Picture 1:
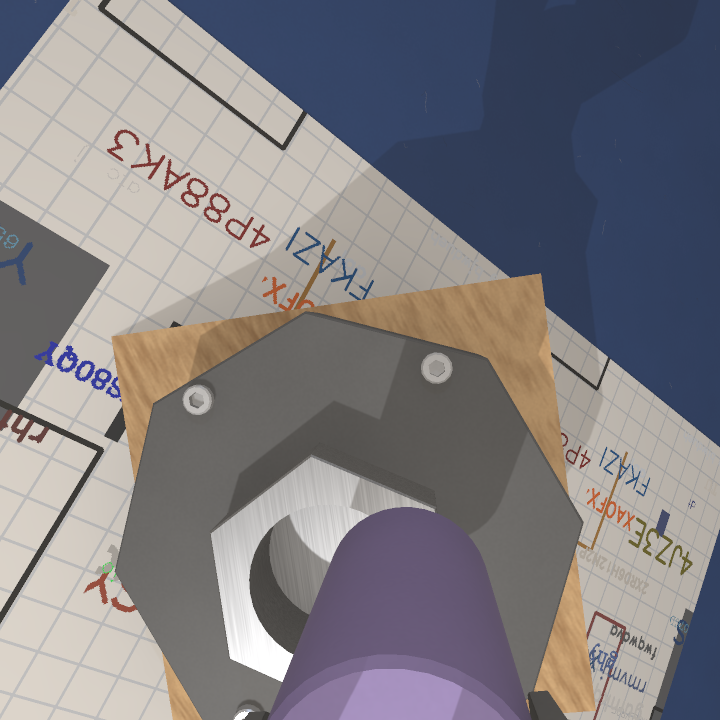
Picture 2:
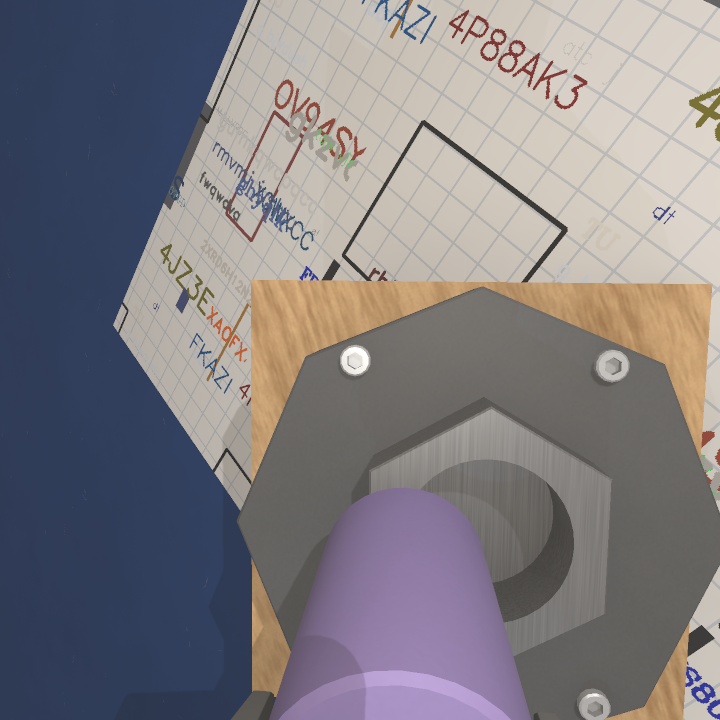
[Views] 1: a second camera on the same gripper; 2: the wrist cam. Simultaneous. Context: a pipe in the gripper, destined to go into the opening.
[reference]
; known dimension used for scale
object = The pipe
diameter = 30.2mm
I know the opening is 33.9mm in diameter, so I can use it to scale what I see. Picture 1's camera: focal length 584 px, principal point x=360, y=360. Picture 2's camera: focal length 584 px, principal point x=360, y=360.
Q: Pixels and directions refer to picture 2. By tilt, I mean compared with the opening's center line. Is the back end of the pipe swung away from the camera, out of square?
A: Yes
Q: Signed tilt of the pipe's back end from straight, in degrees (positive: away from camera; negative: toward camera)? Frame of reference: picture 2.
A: +1.9°
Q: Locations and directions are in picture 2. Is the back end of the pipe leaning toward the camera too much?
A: No
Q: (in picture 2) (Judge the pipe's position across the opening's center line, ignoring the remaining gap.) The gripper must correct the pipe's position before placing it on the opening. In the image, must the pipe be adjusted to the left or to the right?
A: To the right
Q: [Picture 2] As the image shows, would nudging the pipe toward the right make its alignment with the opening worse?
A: No
